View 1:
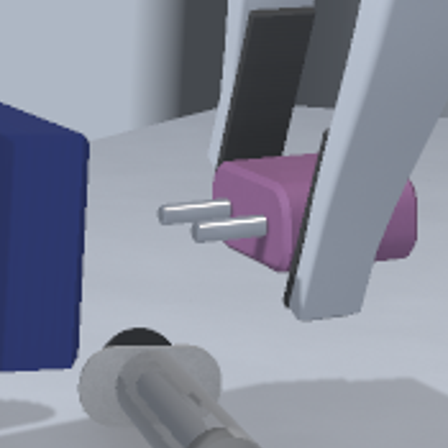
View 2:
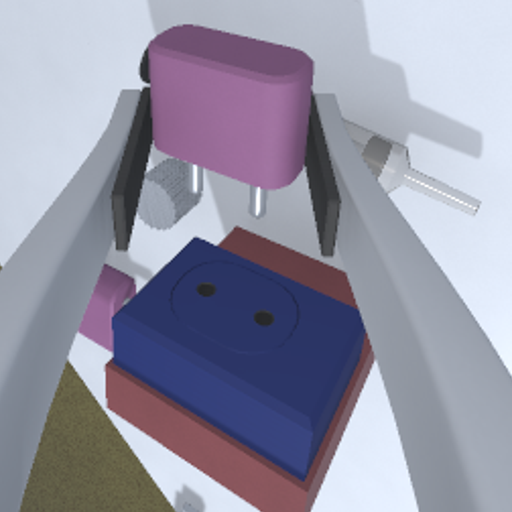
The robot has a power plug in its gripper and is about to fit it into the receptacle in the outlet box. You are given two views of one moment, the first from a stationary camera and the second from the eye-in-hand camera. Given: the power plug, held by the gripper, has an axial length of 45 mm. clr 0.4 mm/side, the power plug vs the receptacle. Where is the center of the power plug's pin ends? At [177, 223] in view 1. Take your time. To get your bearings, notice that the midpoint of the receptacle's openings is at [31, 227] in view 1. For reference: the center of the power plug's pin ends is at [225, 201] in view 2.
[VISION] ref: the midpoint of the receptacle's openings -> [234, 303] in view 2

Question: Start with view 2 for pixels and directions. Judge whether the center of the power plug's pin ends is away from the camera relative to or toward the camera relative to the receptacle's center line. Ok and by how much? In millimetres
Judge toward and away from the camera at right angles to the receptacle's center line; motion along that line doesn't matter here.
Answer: away, 3.3 mm
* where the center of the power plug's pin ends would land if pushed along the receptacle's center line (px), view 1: [22, 227]
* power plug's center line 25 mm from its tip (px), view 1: [289, 211]
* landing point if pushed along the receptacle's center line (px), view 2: [219, 293]
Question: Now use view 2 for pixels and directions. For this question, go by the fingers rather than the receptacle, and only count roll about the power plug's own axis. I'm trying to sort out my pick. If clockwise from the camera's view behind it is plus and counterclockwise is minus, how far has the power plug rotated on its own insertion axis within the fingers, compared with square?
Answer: 29°
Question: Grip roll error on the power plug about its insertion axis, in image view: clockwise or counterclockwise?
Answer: clockwise
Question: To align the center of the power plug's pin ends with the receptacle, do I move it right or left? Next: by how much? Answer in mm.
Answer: right, 4.5 mm
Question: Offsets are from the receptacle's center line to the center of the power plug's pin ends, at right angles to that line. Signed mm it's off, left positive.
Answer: 4.5 mm
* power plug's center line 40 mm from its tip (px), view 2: [228, 68]
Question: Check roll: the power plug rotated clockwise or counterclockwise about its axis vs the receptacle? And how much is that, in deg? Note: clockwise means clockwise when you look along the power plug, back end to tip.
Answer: counterclockwise, 1°
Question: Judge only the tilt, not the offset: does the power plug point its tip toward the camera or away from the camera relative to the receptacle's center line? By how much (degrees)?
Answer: away, 4°
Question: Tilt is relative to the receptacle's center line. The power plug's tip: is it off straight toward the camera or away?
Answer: Away, by 4°.
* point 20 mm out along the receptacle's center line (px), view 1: [129, 225]
